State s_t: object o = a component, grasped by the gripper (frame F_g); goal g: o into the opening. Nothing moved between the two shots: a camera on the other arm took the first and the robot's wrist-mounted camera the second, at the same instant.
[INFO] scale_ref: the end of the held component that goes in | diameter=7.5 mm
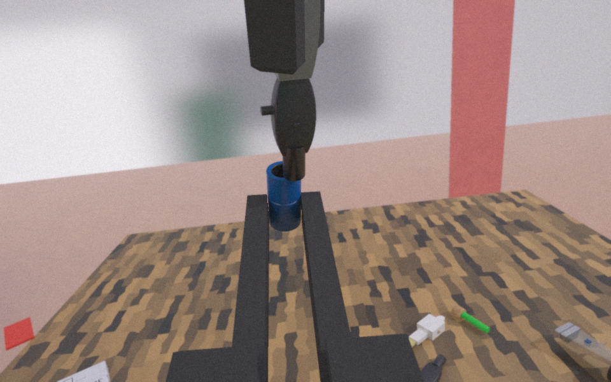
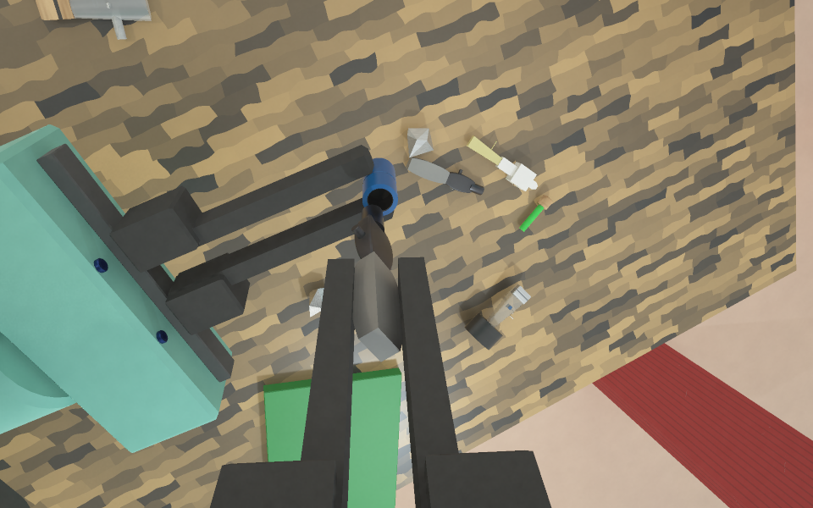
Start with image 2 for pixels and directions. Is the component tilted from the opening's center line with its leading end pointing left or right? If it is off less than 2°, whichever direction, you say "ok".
ok
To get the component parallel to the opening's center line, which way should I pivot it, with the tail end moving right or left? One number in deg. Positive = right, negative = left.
-1
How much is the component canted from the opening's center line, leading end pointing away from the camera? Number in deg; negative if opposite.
1
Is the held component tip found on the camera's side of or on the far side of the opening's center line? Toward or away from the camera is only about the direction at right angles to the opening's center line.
Far side
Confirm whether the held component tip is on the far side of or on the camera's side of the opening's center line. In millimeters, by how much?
4.8 mm to the far side
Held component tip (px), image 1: (294, 175)
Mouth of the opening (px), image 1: (283, 170)
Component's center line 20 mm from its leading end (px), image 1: (293, 120)
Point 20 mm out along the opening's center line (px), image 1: (282, 117)
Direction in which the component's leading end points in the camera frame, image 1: [-0.01, 0.81, 0.58]
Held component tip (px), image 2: (372, 213)
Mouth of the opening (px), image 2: (380, 200)
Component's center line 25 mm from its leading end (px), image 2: (374, 251)
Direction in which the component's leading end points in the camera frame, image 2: [-0.09, -0.53, 0.84]
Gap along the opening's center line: 0.8 mm
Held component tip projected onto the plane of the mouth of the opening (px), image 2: (372, 212)
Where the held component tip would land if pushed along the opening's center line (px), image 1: (294, 177)
